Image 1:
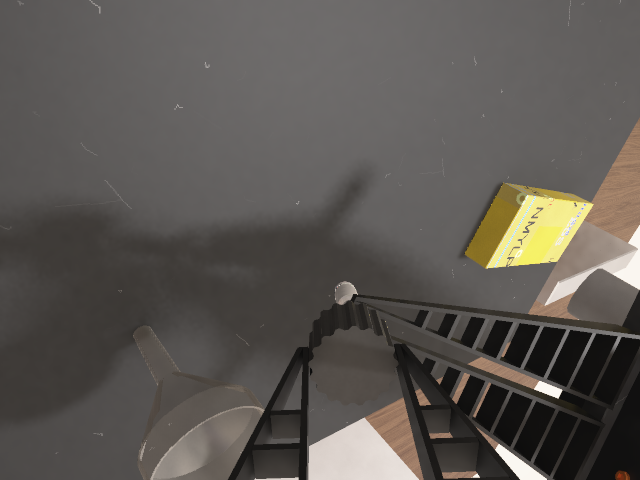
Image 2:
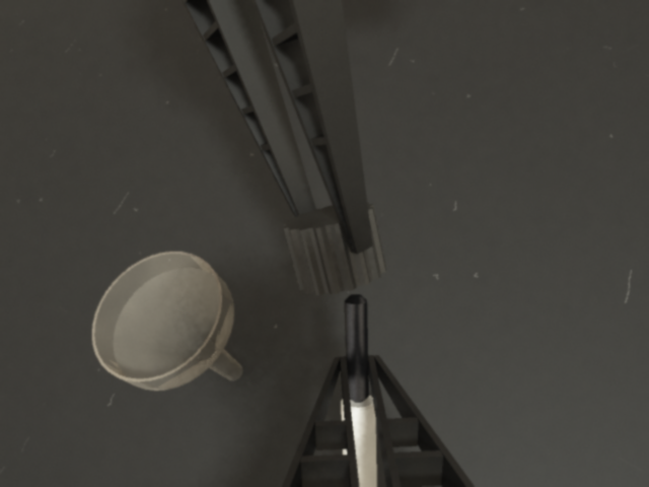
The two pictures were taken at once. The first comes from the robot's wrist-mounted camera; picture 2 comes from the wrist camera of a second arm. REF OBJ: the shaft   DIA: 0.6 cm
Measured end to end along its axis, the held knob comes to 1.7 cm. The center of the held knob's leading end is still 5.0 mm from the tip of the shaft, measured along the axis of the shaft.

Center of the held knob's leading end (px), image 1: (349, 337)
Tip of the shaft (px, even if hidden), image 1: (356, 325)
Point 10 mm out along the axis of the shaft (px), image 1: (359, 334)
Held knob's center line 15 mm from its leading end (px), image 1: (352, 363)
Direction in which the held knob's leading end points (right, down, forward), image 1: [-0.01, -0.29, 0.96]
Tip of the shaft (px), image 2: (355, 295)
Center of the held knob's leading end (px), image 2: (342, 276)
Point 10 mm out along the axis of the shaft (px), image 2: (354, 257)
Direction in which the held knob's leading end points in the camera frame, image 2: [0.23, 0.93, 0.28]
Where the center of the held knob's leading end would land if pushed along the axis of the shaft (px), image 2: (342, 294)
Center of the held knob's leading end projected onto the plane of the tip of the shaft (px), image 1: (347, 333)
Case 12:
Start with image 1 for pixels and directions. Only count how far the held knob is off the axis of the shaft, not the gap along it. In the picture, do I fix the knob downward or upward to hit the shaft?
Fix it upward in the picture.
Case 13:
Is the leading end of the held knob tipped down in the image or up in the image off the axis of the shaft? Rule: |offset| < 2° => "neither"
Up
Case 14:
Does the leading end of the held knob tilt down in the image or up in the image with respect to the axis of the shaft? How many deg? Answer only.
Up, 12°
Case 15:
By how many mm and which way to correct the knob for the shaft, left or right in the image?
3 mm right
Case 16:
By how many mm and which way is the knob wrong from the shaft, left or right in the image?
3 mm left
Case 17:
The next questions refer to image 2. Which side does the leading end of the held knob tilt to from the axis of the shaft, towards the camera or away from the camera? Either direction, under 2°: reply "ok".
Away
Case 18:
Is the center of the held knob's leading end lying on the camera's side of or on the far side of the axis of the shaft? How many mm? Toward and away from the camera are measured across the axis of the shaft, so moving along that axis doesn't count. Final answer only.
Far side, 1 mm
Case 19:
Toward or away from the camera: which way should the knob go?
Toward the camera
